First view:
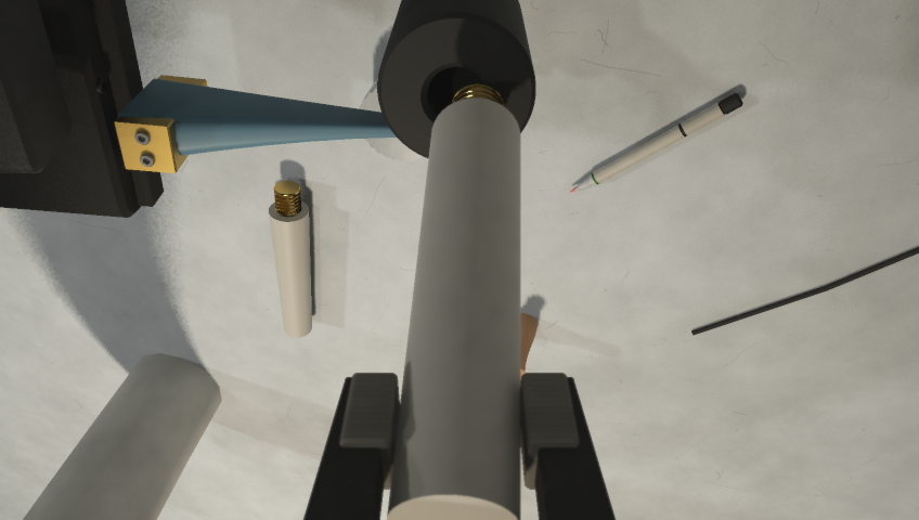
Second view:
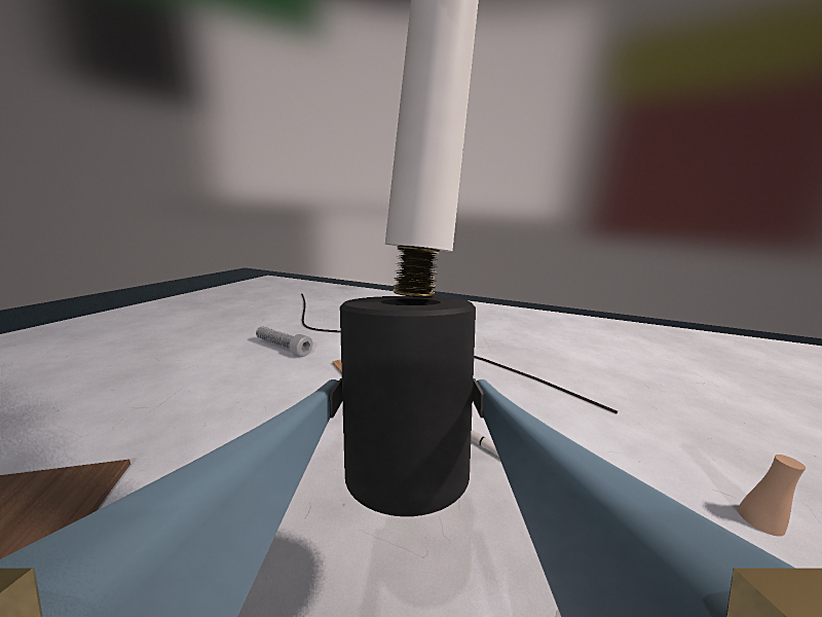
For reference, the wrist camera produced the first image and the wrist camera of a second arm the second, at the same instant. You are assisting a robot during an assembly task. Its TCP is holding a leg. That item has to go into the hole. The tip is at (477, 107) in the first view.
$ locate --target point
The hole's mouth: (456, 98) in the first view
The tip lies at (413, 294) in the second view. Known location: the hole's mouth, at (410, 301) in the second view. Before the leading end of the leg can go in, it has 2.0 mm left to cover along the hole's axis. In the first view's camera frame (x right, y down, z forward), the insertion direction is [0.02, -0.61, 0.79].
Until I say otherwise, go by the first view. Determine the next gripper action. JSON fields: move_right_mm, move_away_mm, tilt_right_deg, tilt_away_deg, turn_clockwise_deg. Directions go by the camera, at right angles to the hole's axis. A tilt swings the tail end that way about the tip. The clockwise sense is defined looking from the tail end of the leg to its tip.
{"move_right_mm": -6.2, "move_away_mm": -1.7, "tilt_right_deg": 2, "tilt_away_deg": -5, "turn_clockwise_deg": 0}
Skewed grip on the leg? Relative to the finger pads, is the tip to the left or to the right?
right
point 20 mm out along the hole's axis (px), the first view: (454, 128)
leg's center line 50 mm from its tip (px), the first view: (471, 214)
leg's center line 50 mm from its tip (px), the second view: (429, 148)
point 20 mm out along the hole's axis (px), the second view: (410, 243)
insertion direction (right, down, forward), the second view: [-0.01, 0.99, 0.15]
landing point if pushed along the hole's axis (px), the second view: (413, 299)
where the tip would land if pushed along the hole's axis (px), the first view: (477, 104)
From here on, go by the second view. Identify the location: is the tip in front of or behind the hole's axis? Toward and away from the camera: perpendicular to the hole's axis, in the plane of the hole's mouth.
behind
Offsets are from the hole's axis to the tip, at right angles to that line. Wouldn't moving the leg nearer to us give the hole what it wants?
Yes
